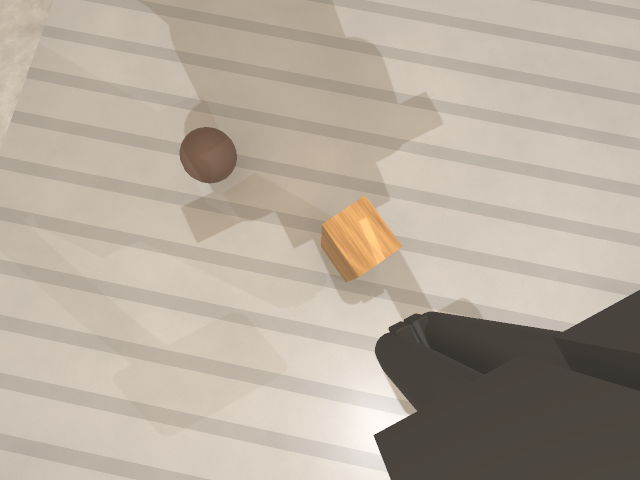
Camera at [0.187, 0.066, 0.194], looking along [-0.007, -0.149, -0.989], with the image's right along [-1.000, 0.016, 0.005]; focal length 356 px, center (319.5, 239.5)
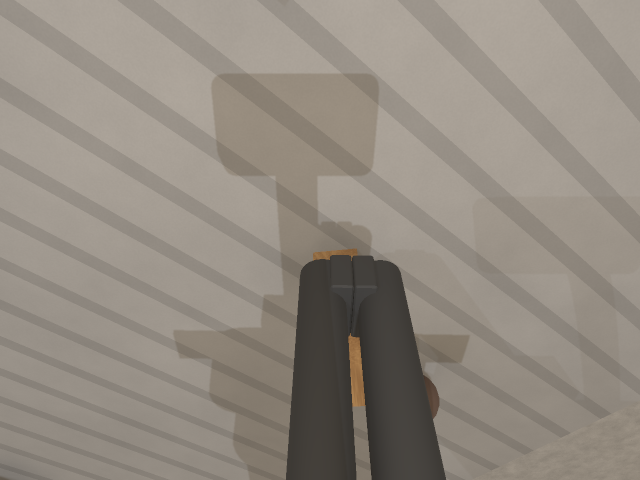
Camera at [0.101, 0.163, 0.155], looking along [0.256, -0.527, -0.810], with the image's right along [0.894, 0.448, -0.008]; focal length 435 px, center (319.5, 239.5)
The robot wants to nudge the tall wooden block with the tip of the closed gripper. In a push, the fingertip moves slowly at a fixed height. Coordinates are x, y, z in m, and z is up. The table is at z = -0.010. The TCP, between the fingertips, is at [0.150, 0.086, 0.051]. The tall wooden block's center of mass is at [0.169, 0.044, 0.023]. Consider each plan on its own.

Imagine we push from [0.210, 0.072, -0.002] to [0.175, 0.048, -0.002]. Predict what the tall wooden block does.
It slides along with almost no turn.

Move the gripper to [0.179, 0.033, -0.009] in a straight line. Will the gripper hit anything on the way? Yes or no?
Yes

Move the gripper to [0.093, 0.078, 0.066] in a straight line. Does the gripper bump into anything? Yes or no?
No

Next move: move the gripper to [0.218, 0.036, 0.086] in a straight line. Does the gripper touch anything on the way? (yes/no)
no

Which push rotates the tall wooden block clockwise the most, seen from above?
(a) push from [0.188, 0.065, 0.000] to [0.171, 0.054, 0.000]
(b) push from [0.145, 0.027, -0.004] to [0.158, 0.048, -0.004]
(b)

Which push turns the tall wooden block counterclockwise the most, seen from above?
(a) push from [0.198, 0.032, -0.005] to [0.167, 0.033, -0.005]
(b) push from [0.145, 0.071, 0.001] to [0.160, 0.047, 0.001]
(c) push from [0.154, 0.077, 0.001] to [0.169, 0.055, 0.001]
(b)

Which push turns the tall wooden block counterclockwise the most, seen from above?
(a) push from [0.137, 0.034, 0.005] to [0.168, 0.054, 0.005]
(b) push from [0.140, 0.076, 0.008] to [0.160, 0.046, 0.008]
(b)
